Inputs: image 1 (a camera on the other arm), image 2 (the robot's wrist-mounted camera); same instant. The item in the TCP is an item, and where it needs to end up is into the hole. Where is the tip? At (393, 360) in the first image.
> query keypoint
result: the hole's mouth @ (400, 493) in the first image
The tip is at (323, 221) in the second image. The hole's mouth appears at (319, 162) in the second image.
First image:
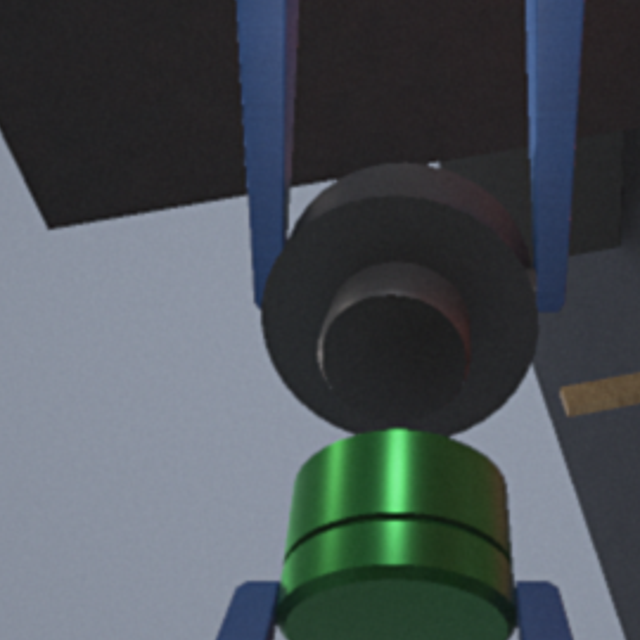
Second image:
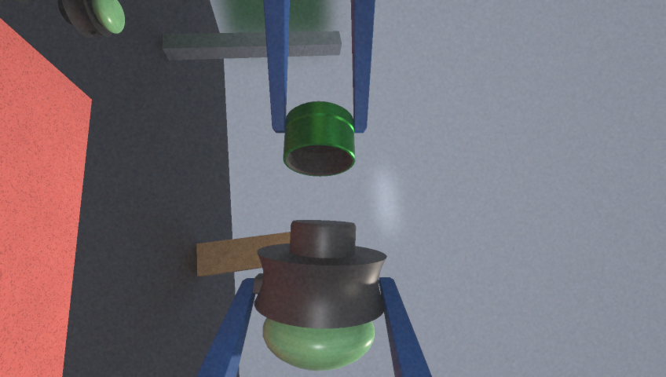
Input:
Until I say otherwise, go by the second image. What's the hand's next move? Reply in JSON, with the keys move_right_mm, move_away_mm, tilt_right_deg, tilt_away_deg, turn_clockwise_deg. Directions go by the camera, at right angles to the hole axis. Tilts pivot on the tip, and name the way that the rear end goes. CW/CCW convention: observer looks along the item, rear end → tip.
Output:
{"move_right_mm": -2.3, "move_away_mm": -0.7, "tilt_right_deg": 2, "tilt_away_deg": -19, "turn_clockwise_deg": 0}
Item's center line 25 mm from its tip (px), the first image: (403, 303)
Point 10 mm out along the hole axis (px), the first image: (402, 444)
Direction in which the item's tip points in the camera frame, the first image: [-0.05, 0.42, -0.91]
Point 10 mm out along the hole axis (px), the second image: (319, 180)
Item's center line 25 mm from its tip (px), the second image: (321, 277)
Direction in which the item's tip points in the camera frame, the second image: [0.04, -1.00, 0.06]
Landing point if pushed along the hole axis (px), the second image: (323, 162)
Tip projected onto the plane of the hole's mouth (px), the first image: (387, 496)
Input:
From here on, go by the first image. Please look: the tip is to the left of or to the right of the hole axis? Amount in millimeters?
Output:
Left, 2.2 mm
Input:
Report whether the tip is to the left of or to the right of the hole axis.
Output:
Left
